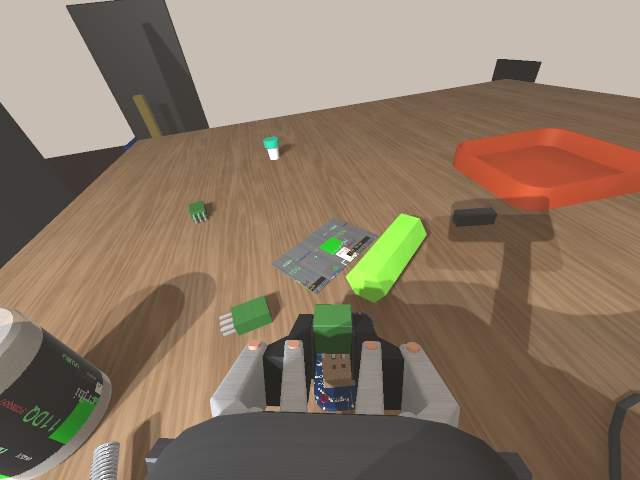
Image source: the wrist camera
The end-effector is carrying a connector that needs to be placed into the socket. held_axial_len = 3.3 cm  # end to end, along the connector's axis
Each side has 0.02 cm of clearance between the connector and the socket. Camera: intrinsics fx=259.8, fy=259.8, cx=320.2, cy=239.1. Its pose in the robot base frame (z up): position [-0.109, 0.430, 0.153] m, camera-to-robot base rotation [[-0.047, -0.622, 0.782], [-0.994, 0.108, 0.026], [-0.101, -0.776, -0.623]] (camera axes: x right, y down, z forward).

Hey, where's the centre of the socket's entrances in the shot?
[343, 360]
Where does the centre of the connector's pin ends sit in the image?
[333, 351]
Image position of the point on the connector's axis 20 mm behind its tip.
[333, 330]
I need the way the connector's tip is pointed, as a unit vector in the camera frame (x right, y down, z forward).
[0.04, 0.77, 0.64]
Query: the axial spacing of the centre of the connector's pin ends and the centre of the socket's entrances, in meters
0.0126
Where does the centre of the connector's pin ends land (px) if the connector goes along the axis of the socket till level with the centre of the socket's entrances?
[335, 363]
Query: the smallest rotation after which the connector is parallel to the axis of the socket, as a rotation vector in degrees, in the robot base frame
[-3, 1, 0]
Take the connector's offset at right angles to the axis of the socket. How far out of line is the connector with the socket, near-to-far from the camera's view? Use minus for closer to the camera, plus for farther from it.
-0.9 mm
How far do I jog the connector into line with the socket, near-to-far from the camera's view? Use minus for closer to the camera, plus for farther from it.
+0.9 mm
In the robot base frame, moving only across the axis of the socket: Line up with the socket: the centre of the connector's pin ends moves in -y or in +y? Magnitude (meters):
0.0045 m -y
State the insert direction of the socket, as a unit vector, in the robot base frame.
[0.00, 0.00, -1.00]
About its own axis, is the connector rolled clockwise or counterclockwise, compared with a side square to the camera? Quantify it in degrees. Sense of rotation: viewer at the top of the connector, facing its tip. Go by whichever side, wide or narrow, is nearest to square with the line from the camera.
1° clockwise
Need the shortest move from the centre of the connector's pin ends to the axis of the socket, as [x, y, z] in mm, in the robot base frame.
[1.0, -4.5, 0.0]
